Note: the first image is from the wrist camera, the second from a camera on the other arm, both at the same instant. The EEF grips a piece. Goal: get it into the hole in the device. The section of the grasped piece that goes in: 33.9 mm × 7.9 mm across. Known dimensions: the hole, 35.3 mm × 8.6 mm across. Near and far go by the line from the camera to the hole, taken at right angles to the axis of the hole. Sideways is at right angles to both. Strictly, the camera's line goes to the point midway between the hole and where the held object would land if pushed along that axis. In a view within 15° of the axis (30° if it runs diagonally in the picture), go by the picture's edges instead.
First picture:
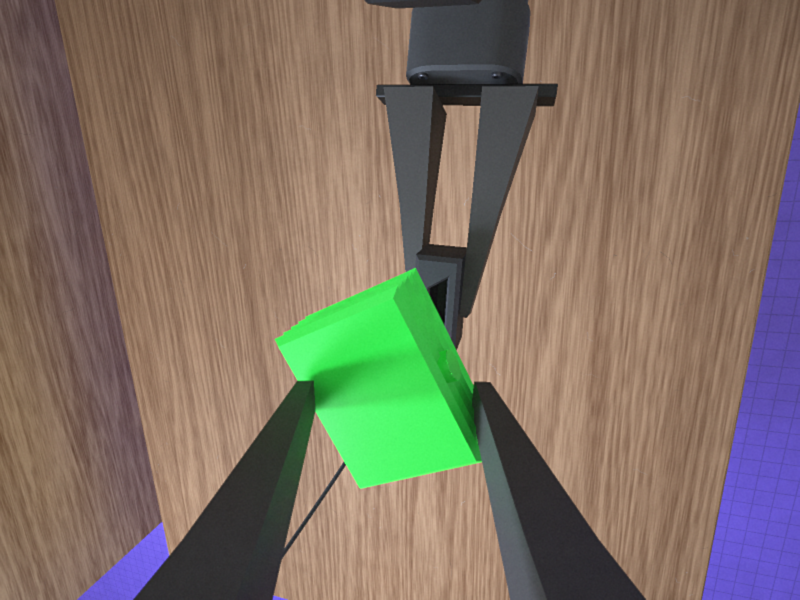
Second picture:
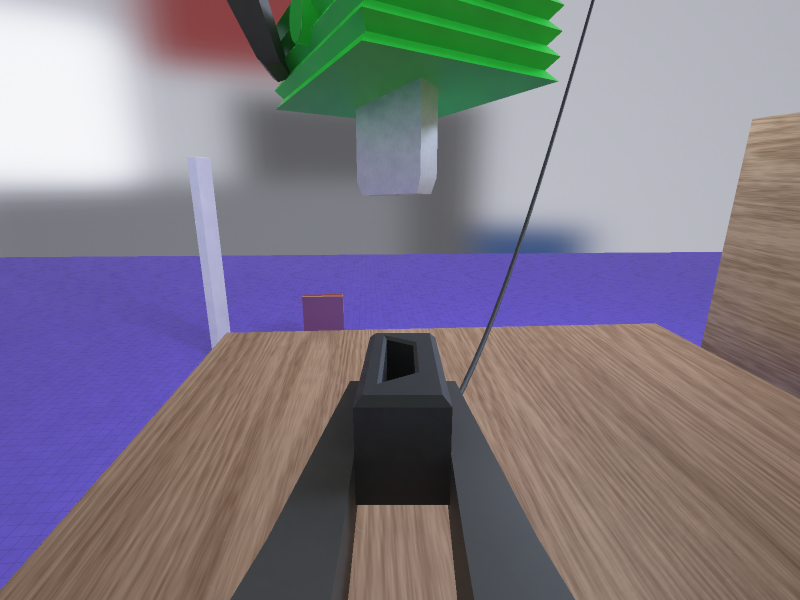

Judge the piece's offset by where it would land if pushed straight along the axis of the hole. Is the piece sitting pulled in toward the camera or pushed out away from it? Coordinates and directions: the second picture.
Pulled in toward the camera, 5 mm.
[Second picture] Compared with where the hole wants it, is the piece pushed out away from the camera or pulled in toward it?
Pulled in
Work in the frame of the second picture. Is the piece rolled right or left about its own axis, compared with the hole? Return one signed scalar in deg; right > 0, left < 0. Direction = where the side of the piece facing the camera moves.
29.6
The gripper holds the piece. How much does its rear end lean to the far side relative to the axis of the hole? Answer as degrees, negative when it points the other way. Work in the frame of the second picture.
0.0
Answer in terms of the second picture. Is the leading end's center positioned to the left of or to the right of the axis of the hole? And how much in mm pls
0 mm
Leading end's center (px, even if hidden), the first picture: (413, 340)
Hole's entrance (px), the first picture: (436, 312)
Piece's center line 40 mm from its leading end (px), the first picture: (379, 394)
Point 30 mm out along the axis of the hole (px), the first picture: (421, 336)
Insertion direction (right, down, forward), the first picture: [0.28, -0.32, 0.91]
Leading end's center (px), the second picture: (398, 194)
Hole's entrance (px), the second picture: (399, 355)
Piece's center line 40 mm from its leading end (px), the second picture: (398, 19)
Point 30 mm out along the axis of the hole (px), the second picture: (399, 252)
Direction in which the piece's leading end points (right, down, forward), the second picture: [0.00, 0.98, 0.22]
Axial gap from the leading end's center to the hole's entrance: 45 mm
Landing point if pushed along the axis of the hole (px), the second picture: (398, 361)
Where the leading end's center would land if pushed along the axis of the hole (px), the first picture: (437, 303)
